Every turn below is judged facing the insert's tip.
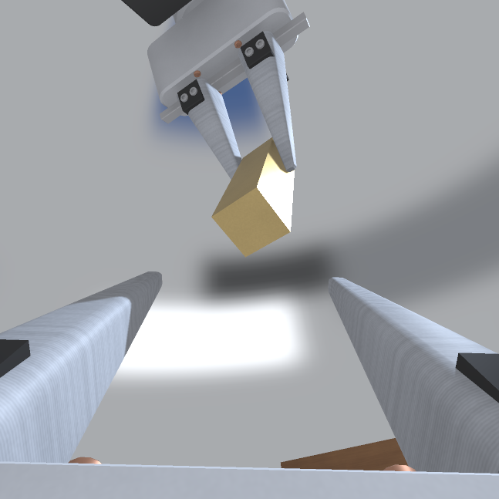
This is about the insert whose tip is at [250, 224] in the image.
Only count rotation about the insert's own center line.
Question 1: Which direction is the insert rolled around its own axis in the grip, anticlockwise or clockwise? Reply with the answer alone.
anticlockwise
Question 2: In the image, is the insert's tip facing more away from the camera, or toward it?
toward
